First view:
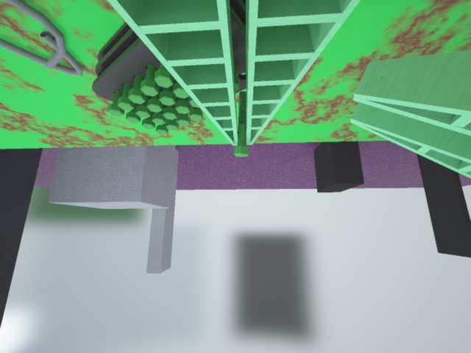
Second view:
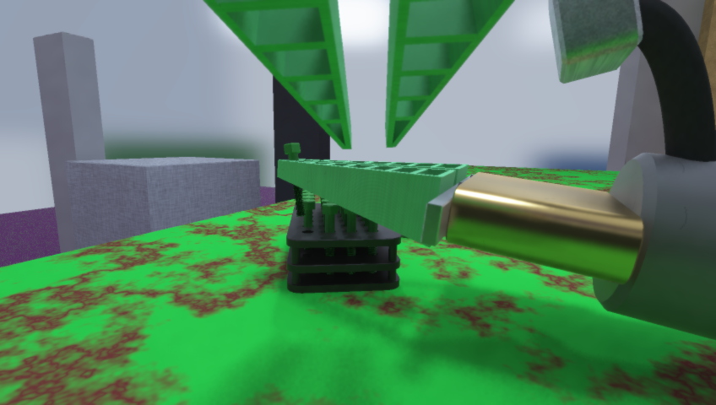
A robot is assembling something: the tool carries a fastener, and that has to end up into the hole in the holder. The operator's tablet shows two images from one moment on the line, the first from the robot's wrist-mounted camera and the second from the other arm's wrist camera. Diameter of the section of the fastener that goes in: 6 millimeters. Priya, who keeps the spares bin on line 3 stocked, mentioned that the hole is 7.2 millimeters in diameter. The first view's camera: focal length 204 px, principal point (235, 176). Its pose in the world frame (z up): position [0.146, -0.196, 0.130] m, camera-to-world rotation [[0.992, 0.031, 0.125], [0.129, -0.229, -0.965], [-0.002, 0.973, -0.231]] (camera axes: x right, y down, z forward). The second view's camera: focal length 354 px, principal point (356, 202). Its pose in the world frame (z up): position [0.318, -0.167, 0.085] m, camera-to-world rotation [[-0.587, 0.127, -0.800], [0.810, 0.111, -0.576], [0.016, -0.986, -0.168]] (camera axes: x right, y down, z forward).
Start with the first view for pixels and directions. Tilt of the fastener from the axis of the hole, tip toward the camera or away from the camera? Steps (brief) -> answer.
If it were straight, the fastener would be seen about 54° from end-on
It's seen about 64° from end-on
Its tail end leans 64 - 54 = 10° away from the camera, so its tip points toward the camera
So: Toward

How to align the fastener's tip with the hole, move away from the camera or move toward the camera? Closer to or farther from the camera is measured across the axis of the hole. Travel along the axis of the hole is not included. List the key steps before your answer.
The first view: tip at (243, 92), hole at (243, 76)
The second view: tip at (300, 216), hole at (307, 231)
Let g be the gap along the axis, d the offset away from the first view's camera, and s the offset to the right in the first view
s ≈ 0.0 mm
In the first view it looks 10.3 mm out along the axis: 0.77 g + 0.64 d = 10.3
In the second view it looks -4.1 mm across the axis (right is positive): -0.83 d - 0.56 s = -4.1
Solving: g = 9.3 mm, d = 4.9 mm
So: Toward
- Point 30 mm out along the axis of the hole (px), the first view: (243, 116)
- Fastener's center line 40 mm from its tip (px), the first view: (241, 150)
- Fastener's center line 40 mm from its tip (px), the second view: (292, 150)
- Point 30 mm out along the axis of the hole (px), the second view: (307, 182)
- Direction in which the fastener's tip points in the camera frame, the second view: [0.12, 0.99, 0.06]
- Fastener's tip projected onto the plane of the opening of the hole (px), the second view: (301, 230)
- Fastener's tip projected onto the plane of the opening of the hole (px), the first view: (243, 81)

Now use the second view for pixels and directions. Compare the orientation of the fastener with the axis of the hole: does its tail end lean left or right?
Left
